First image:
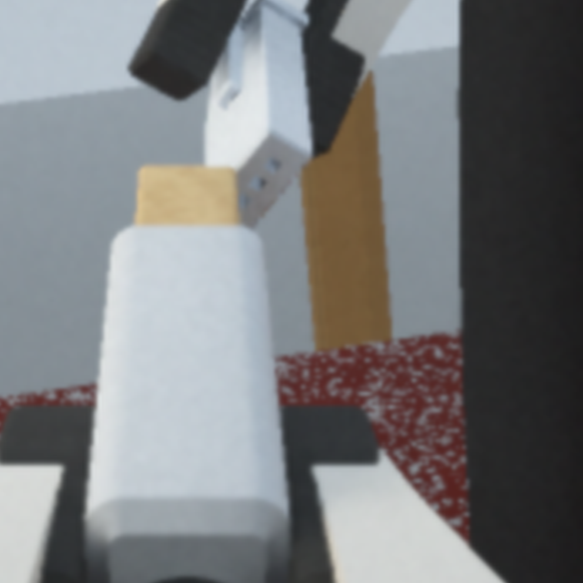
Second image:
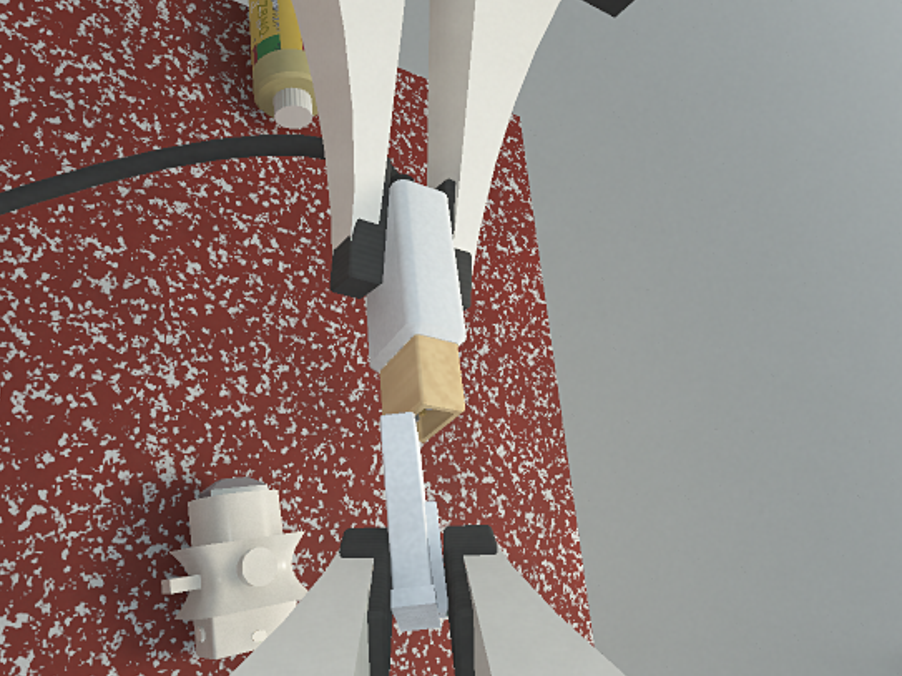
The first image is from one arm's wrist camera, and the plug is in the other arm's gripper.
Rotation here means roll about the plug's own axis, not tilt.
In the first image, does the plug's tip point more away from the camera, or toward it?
Toward

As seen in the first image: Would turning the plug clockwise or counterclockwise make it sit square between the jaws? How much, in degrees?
Counterclockwise, 4°
